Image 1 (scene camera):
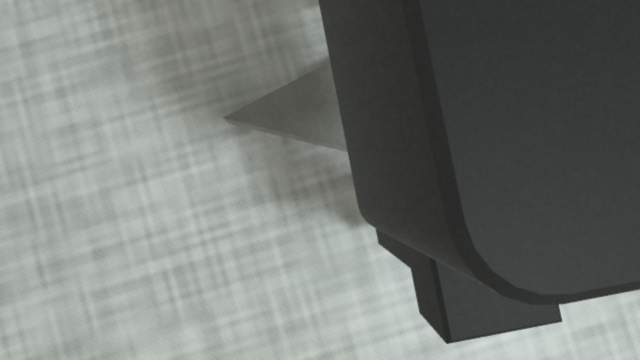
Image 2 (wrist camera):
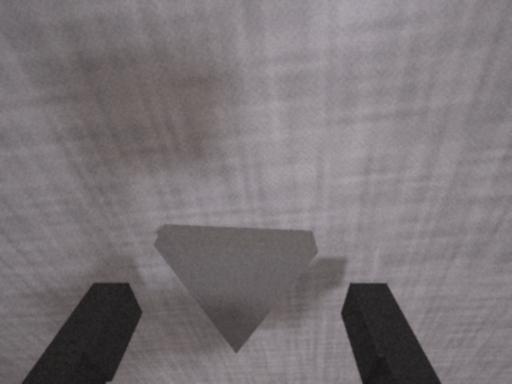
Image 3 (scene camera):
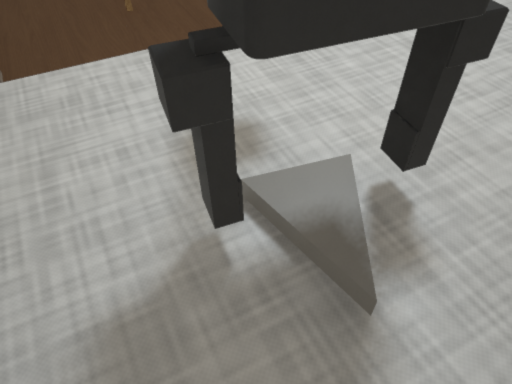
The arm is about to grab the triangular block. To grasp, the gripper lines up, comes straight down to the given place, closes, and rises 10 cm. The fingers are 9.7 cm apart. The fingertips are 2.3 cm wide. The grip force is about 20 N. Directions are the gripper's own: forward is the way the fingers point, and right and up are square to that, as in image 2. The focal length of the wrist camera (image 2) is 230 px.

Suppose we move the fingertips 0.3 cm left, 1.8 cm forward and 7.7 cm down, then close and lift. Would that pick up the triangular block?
Yes.

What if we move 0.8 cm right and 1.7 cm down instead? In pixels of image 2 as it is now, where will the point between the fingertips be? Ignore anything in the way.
[256, 318]

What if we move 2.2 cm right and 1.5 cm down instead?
[284, 316]
